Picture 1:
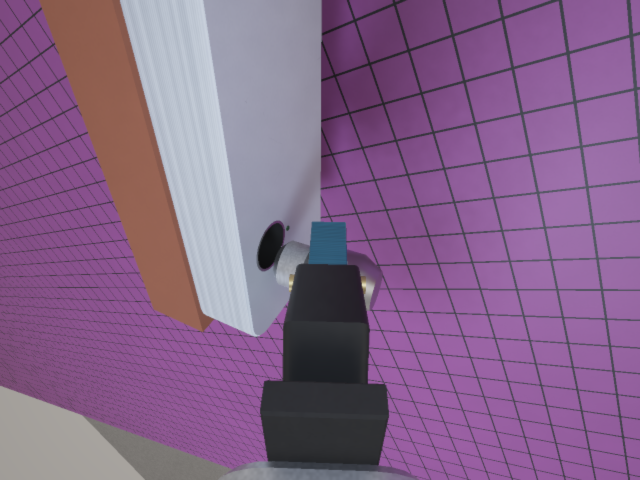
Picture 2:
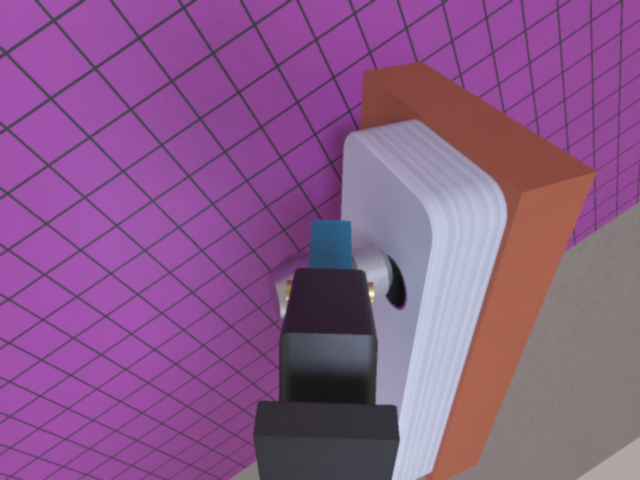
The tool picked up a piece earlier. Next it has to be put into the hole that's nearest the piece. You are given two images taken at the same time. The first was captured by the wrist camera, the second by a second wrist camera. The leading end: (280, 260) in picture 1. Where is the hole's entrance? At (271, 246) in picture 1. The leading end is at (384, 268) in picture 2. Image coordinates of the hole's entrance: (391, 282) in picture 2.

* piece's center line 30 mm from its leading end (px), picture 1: (357, 284)
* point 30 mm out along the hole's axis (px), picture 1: (347, 273)
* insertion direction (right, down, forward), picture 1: [-0.89, -0.30, 0.35]
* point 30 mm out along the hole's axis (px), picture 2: (307, 308)
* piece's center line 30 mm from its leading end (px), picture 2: (295, 290)
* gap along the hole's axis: 3.0 mm
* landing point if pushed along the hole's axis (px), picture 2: (392, 265)
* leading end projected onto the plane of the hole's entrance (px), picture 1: (273, 258)

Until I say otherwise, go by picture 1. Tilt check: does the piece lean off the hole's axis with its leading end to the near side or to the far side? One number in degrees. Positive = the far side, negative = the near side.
-3

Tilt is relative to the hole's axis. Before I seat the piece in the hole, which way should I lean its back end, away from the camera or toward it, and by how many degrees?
Toward the camera, by 3 degrees.

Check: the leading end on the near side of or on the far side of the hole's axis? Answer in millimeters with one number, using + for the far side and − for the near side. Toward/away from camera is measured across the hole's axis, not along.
5.6

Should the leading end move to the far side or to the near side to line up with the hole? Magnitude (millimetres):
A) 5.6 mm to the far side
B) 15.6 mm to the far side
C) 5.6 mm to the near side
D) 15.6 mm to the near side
C

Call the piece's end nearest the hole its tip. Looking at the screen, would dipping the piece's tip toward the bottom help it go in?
No

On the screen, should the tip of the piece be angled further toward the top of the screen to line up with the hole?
Yes

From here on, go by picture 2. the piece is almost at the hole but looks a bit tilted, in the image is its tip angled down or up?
its tip is angled down.
